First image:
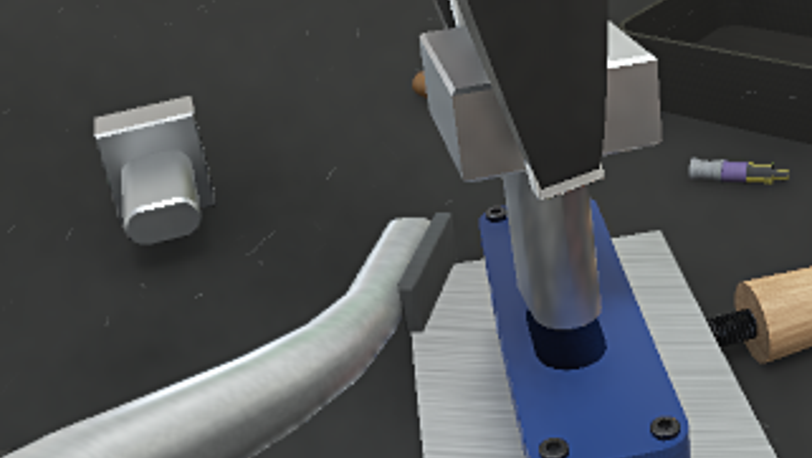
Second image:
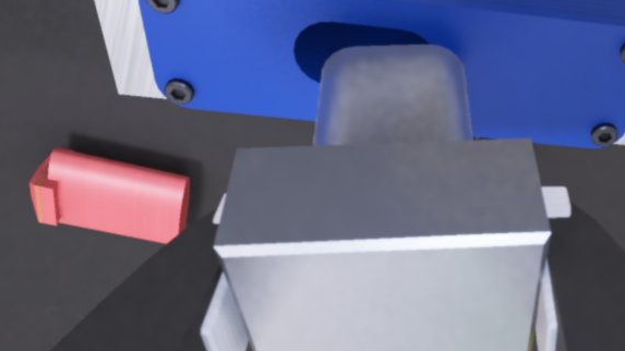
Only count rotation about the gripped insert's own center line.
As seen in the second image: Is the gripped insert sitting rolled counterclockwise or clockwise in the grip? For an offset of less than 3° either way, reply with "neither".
neither
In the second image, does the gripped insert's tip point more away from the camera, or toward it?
Away
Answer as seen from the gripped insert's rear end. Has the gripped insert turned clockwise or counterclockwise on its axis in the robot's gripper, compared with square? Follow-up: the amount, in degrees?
Clockwise, 2°
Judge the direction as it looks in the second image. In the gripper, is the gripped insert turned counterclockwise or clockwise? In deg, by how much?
Clockwise, 2°
